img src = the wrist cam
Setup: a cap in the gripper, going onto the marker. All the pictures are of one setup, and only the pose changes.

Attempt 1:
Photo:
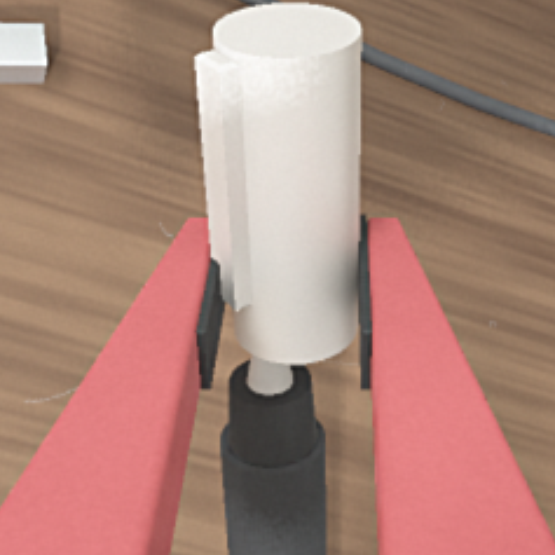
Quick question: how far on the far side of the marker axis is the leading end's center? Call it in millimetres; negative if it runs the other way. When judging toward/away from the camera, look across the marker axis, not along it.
-1
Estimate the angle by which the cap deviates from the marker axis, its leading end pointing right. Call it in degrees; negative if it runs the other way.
0

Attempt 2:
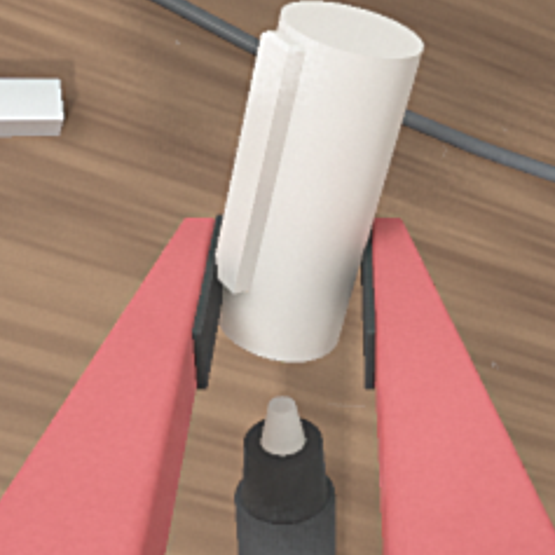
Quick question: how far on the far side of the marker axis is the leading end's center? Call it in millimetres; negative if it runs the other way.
-3
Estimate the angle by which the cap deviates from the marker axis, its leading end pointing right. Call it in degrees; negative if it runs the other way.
-13

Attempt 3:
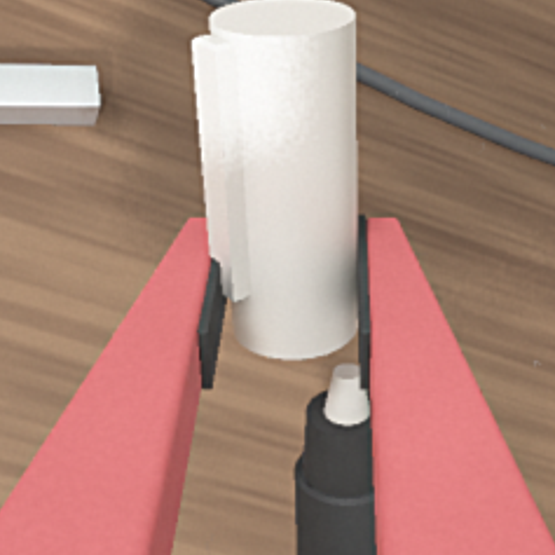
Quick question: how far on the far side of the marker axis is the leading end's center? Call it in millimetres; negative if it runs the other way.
-1
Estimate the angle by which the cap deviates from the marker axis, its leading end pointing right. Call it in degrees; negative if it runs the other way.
1

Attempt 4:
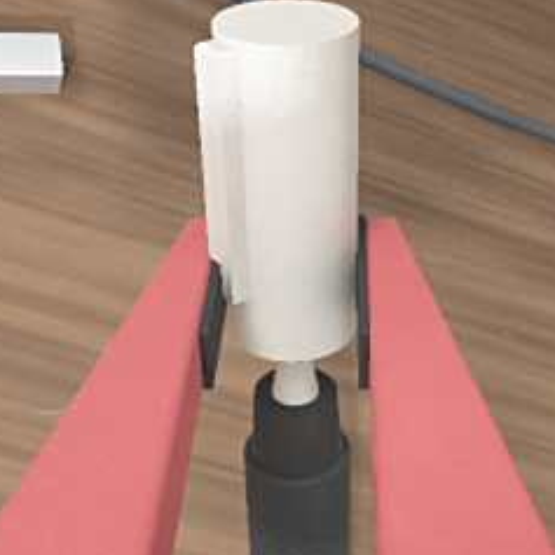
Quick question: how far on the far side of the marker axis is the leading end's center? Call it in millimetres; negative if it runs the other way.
0
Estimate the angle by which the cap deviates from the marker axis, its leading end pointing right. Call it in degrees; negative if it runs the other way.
0

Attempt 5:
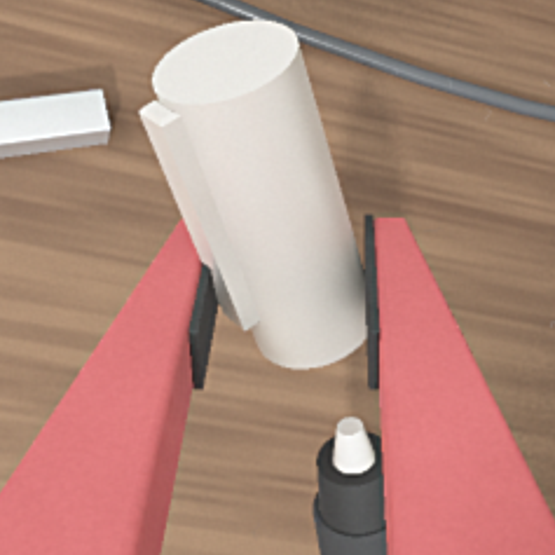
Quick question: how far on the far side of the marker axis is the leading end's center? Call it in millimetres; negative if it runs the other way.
-3
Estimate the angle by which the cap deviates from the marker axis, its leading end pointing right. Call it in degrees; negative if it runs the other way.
8

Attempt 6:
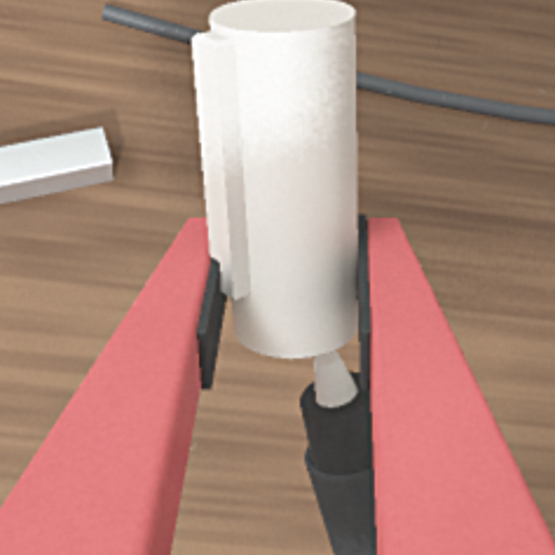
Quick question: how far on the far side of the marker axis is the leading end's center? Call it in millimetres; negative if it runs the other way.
-12
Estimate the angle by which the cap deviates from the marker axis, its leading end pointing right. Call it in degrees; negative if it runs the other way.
-12

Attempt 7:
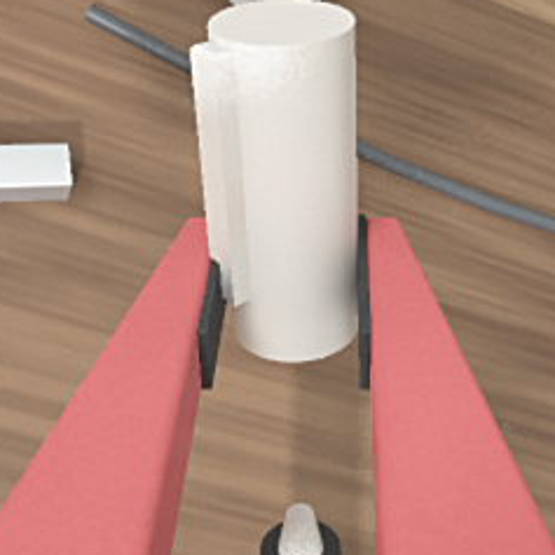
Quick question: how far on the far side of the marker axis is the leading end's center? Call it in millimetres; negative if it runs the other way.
7
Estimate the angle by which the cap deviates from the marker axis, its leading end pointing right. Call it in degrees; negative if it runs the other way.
1
